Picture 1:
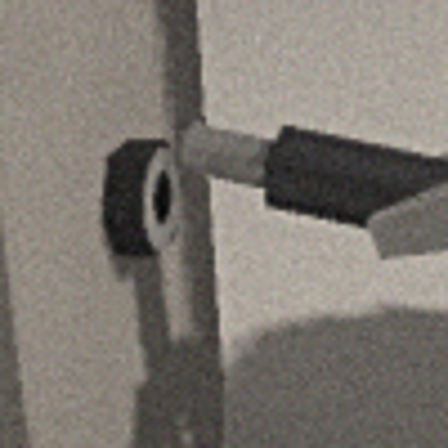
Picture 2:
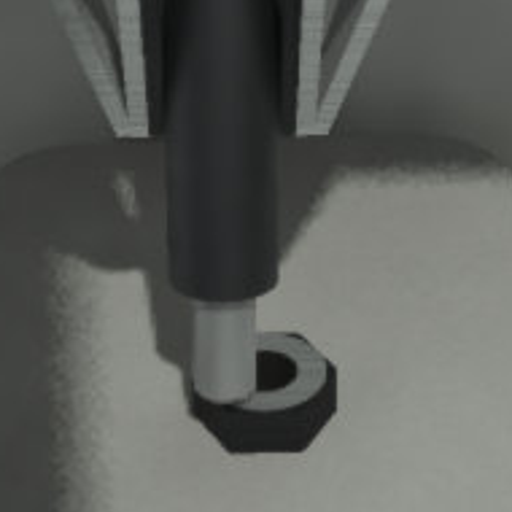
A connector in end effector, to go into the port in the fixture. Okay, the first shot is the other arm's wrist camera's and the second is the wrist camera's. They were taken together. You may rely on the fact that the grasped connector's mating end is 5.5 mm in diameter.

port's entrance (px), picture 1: (162, 198)
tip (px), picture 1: (182, 146)
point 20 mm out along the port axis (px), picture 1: (339, 207)
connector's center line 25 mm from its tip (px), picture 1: (402, 193)
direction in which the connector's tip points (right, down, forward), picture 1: [-0.95, -0.23, 0.19]
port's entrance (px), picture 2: (264, 371)
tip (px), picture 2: (225, 393)
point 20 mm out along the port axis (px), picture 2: (260, 178)
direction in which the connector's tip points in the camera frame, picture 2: [0.01, 0.84, 0.55]
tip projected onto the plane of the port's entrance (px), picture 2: (225, 407)
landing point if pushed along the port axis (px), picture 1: (169, 145)
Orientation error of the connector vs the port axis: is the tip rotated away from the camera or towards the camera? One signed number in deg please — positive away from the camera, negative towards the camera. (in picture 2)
-10
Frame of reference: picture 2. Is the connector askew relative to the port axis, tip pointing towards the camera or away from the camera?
towards
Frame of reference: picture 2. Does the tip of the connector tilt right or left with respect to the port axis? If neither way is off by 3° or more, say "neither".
neither
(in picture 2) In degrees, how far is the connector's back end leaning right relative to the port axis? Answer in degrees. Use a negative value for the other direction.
1
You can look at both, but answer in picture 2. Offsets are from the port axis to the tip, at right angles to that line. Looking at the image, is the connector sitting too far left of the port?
Yes
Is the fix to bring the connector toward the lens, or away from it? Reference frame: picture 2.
Away from the lens, 4.9 mm.
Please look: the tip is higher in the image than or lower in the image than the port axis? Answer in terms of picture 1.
higher
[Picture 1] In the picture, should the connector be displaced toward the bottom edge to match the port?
Yes
